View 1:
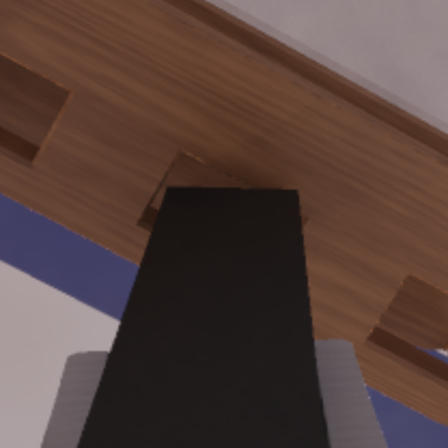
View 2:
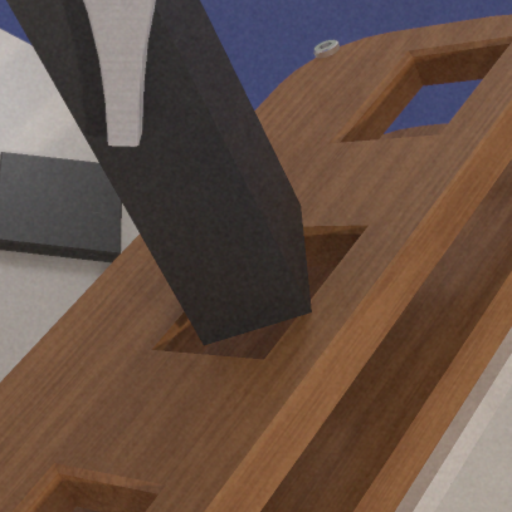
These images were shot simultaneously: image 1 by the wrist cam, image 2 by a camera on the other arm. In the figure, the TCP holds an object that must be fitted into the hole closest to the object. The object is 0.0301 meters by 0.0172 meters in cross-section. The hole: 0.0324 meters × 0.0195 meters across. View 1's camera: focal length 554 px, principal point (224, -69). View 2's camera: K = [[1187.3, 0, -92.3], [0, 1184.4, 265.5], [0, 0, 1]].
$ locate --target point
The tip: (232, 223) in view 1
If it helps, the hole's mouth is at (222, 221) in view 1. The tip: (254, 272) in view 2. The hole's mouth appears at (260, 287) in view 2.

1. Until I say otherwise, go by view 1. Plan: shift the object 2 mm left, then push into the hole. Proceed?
Not yet. Tilt the object's rear end 4° right and 2° farther from the camera, pivoting on its tip. Twist it 30° clockwise, as seen from its rear end. Then make that move, and guide it straight in.
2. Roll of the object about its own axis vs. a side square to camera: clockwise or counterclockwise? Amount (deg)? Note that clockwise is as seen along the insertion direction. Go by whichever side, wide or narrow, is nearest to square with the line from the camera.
counterclockwise, 7°
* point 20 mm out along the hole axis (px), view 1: (221, 283)
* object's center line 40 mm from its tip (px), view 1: (217, 371)
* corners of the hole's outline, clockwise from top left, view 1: (181, 153), (303, 219), (261, 287), (141, 223)
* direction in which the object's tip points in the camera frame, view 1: [0.08, -0.06, 1.00]
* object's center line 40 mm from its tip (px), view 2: (148, 72)
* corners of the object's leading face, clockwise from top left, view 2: (205, 238), (300, 205), (311, 312), (203, 345)
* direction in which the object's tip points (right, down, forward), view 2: [0.52, 0.75, 0.41]
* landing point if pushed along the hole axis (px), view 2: (257, 280)
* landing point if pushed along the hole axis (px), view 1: (232, 219)
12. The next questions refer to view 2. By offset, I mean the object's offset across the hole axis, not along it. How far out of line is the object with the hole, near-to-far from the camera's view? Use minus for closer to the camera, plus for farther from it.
+2 mm
